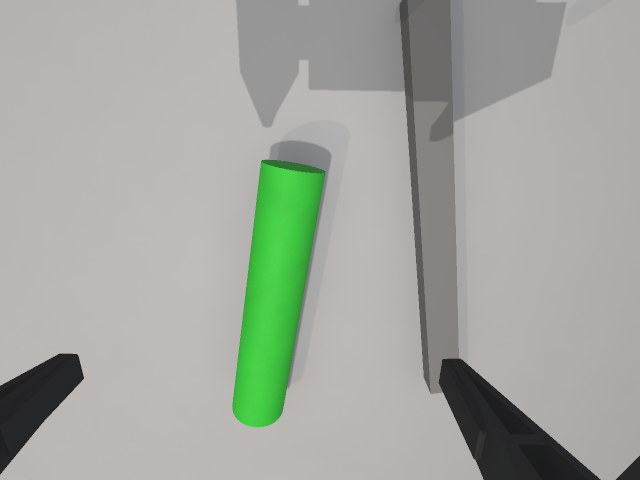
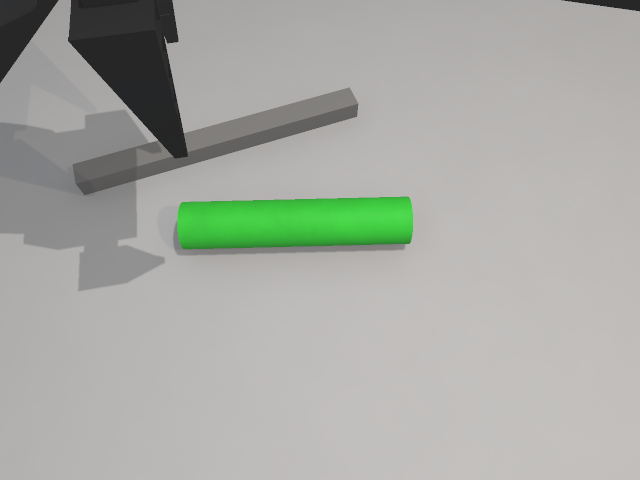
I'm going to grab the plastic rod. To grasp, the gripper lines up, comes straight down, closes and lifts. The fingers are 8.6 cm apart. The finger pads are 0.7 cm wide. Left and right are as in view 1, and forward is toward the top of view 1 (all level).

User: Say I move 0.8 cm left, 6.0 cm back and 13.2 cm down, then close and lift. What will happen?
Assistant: It slips out of the fingers as they lift.

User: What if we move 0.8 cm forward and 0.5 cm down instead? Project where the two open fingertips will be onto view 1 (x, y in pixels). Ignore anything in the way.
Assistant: (89, 325) and (436, 330)
